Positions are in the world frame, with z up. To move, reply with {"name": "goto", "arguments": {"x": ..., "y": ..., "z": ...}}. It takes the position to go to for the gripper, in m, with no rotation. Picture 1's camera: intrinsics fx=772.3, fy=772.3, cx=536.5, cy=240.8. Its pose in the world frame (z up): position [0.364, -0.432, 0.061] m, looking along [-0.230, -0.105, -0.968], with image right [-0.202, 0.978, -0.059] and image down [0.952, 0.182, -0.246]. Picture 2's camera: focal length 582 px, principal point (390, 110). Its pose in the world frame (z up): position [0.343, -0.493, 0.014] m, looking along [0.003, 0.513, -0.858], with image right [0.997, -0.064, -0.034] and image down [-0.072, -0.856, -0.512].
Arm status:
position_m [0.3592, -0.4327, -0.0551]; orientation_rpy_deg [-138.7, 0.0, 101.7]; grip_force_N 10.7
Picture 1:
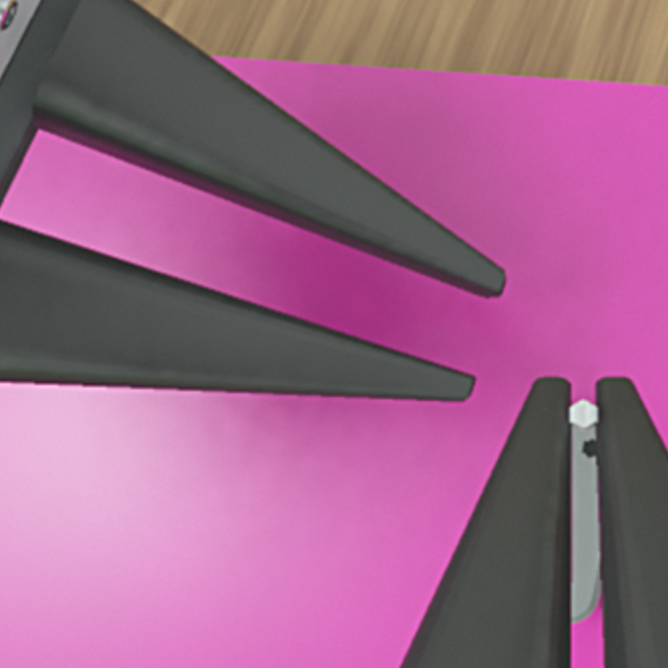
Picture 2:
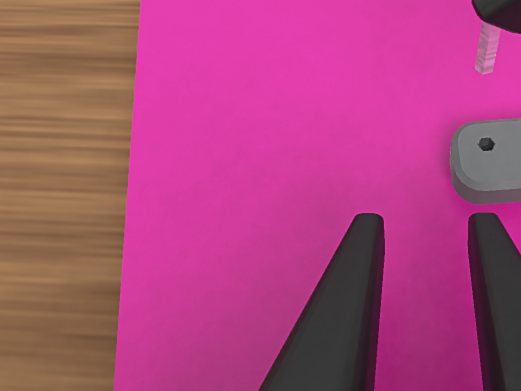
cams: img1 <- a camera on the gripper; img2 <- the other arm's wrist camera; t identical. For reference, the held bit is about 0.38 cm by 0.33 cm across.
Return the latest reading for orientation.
[-138.7, 0.0, 101.7]

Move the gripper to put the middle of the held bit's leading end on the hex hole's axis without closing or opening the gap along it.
{"name": "goto", "arguments": {"x": 0.3638, "y": -0.4302, "z": -0.0551}}
